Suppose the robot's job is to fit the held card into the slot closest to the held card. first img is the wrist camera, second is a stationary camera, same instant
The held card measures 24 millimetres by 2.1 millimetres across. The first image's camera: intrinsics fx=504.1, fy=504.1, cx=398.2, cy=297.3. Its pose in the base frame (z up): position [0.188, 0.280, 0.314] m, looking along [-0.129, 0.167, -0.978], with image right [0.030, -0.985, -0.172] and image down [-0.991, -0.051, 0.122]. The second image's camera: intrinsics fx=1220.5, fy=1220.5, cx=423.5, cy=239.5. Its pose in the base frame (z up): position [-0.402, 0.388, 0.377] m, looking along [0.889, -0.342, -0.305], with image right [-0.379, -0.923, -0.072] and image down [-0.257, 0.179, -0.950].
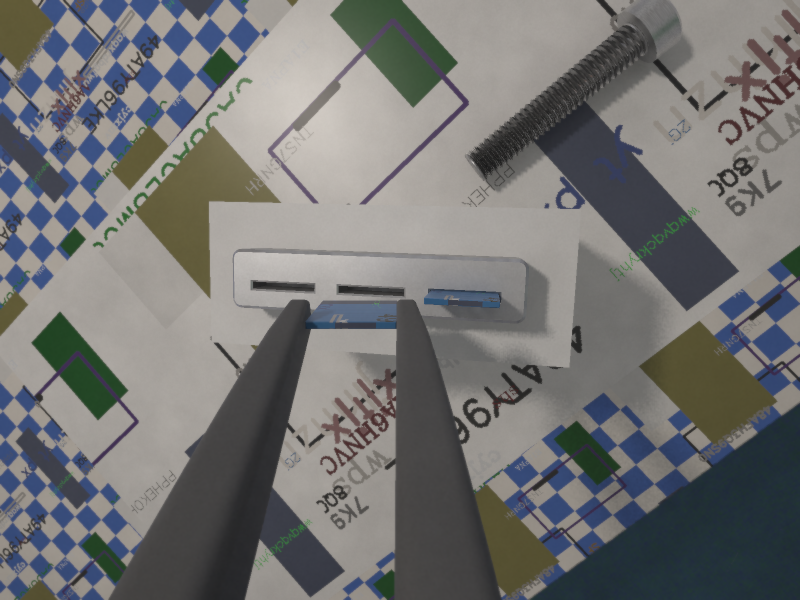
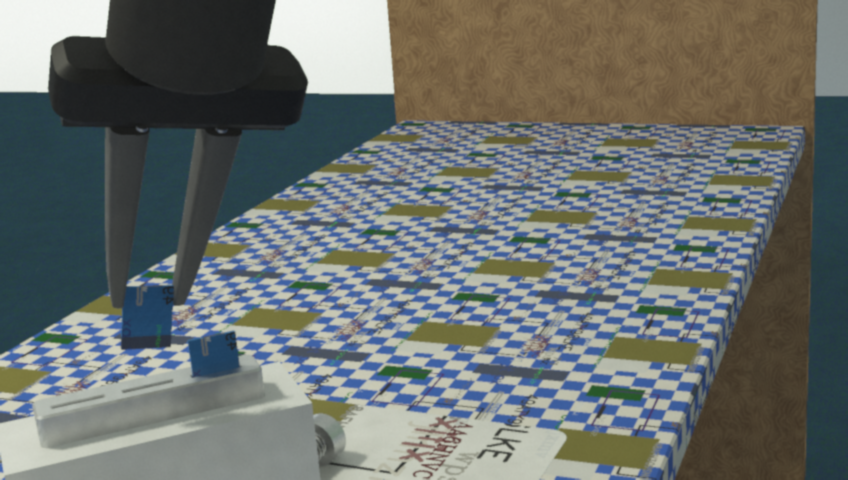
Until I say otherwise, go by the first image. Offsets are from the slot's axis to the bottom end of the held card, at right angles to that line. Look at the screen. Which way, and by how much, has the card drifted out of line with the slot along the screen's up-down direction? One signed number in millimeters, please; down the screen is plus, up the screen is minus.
+1.7 mm
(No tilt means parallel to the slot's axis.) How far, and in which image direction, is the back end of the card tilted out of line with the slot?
10° to the right
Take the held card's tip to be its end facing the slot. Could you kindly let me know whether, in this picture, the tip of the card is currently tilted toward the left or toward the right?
The tip is tilted toward the left.
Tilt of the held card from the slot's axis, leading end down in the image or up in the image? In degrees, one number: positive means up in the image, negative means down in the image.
+3
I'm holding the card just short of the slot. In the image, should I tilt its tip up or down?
Down
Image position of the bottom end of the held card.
[360, 303]
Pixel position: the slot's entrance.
[370, 291]
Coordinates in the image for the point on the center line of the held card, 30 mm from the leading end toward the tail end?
[351, 323]
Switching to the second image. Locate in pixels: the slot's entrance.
[148, 385]
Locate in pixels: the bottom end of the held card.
[145, 347]
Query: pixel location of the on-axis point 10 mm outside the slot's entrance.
[145, 367]
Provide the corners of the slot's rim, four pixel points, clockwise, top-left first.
[122, 390], [172, 379], [173, 381], [123, 392]
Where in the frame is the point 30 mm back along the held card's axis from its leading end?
[148, 289]
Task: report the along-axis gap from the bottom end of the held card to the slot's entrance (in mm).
20.6 mm
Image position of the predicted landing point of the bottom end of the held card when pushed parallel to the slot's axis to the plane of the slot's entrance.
[151, 386]
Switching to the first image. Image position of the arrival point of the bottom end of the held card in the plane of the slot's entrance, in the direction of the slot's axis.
[373, 295]
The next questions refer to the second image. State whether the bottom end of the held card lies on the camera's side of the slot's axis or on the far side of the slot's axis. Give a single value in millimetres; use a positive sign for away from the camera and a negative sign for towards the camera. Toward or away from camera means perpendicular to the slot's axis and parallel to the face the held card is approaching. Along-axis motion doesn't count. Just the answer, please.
-1.5
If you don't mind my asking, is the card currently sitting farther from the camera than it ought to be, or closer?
closer
